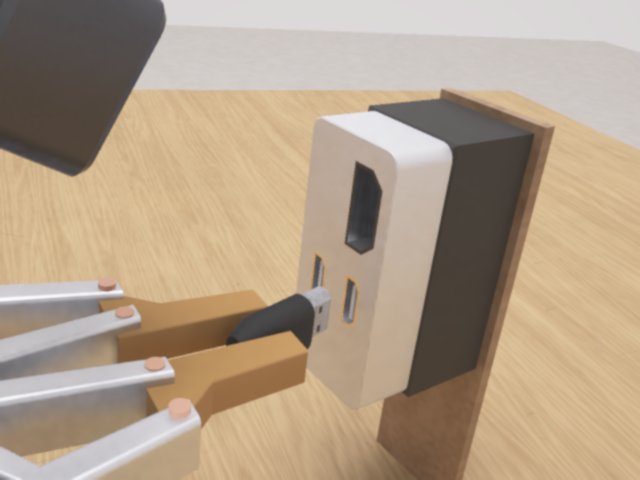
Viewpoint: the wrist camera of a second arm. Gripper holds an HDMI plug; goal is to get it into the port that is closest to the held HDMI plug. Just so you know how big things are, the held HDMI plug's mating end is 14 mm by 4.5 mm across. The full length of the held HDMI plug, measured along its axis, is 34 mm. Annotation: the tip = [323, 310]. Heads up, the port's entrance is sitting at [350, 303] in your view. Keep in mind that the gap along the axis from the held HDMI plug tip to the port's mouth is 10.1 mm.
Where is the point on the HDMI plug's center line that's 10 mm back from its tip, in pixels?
[299, 322]
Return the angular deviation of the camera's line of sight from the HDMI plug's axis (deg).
48
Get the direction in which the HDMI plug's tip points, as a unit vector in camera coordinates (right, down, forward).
[0.66, -0.27, 0.70]
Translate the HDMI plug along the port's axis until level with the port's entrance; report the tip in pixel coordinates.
[351, 301]
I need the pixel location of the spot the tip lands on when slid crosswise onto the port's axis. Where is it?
[322, 311]
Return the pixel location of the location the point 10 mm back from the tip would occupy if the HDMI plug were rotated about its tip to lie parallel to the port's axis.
[294, 319]
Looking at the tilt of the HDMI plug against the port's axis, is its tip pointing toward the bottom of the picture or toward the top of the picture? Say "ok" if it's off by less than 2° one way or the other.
Up
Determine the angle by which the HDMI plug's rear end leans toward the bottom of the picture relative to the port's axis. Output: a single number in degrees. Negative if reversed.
8
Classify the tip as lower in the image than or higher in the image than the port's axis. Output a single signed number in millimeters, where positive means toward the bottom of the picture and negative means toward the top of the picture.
0
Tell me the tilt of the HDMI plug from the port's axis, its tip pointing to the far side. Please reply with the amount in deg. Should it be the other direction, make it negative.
10
